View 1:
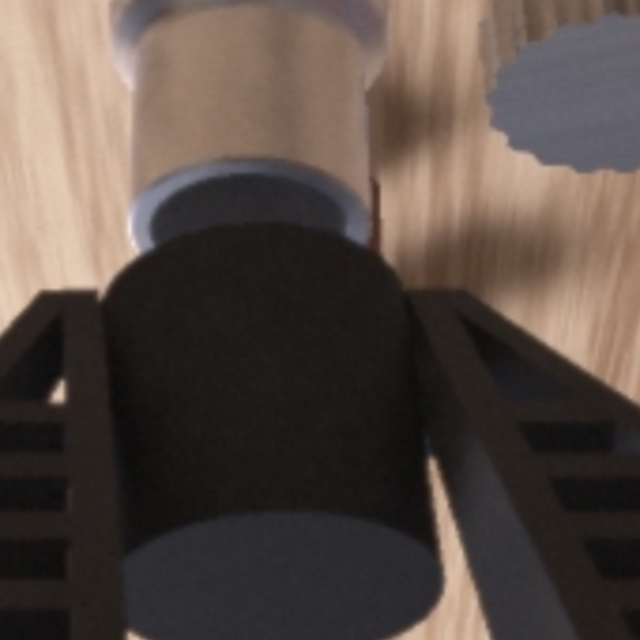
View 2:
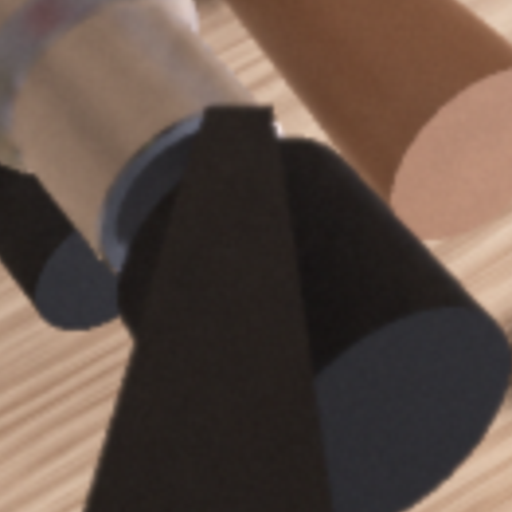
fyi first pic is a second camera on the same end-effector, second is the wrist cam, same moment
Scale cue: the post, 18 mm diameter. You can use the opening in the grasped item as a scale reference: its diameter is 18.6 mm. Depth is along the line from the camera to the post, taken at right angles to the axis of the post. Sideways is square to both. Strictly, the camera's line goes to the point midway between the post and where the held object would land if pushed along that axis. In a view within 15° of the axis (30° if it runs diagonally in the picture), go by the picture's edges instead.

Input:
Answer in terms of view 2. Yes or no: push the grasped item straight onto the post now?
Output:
No. Tilt the grasped item's back end 4.0° away from the viewer, pivoting on its leading end. Then guide it straight on.
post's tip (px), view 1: (248, 231)
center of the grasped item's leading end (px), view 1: (250, 308)
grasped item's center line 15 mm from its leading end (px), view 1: (266, 495)
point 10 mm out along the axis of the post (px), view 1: (249, 348)
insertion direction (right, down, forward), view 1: [0.07, -0.77, 0.63]
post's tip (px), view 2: (195, 197)
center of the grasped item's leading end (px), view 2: (237, 248)
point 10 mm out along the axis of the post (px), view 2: (260, 275)
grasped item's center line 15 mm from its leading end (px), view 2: (338, 366)
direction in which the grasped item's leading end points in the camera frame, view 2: [-0.54, -0.57, 0.62]
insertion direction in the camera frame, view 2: [-0.56, -0.61, 0.56]
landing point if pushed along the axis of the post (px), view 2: (194, 196)
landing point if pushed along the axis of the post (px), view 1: (250, 231)
